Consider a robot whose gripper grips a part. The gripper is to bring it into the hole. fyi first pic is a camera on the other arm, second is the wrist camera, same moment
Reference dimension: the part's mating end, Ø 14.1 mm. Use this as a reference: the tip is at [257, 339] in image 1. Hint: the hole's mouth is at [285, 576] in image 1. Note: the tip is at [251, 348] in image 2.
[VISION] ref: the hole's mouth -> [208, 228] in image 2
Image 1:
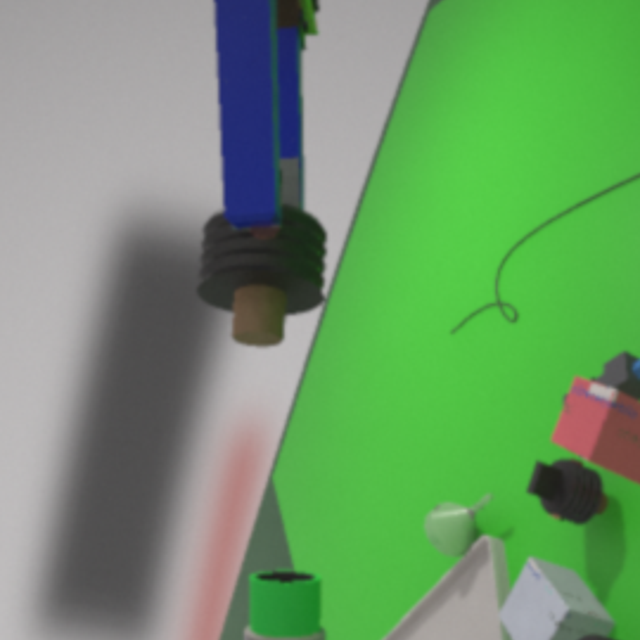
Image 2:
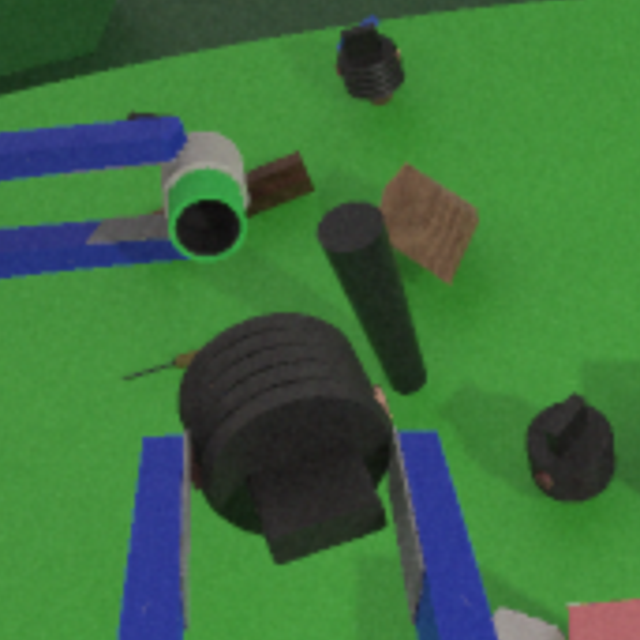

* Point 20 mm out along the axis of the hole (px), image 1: [285, 502]
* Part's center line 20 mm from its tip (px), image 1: [262, 274]
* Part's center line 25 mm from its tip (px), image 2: [286, 431]
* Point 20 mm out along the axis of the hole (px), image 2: [212, 269]
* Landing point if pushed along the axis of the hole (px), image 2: [230, 196]
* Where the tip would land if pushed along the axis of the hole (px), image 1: [258, 572]
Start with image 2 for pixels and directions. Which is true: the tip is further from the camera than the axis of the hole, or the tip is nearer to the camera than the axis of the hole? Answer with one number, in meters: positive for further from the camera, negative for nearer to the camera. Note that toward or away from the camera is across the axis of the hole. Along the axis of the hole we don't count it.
-0.008
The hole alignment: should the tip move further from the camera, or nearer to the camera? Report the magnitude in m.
0.008 m further
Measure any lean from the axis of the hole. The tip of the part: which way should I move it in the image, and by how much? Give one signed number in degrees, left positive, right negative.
-9.3°
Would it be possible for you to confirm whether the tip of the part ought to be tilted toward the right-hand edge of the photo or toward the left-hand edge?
It ought to be tilted toward the right-hand edge.
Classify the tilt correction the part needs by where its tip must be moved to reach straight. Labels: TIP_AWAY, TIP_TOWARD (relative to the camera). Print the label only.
TIP_AWAY
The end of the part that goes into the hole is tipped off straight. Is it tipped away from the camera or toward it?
toward
